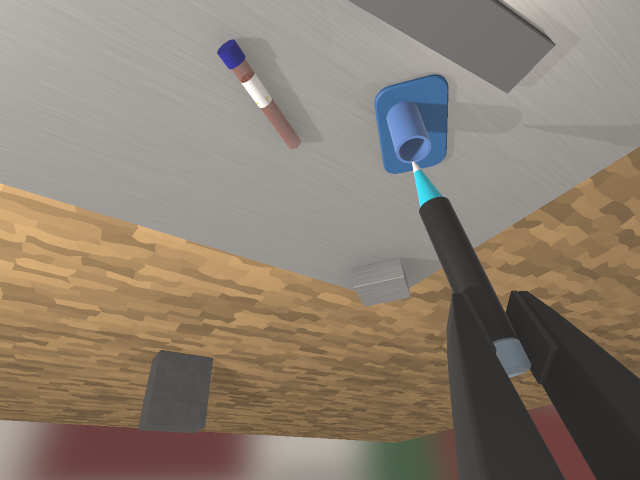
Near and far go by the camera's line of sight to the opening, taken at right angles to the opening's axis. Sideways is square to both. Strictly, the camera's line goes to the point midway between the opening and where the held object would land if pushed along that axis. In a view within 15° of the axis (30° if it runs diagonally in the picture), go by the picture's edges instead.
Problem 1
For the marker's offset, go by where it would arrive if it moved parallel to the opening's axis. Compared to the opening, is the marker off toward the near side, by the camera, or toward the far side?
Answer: Toward the far side, 1.4 mm.
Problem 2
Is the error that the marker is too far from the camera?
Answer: Yes
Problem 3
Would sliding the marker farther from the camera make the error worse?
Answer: Yes
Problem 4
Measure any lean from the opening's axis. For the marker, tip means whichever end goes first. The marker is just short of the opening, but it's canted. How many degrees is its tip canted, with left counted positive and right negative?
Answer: +5°
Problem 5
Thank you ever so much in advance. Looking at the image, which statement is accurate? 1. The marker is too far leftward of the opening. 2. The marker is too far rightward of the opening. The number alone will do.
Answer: 1
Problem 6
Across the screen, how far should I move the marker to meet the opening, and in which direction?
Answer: 1.9 mm to the right
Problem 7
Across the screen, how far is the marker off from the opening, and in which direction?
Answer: 1.9 mm to the left
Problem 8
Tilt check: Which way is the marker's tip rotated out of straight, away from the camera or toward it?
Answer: The tip is rotated 5° toward the camera.
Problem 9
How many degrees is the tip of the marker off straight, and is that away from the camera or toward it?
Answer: 5°, toward the camera
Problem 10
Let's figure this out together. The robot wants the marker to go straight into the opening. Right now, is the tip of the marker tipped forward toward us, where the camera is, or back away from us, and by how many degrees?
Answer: Forward toward us, 5 degrees.
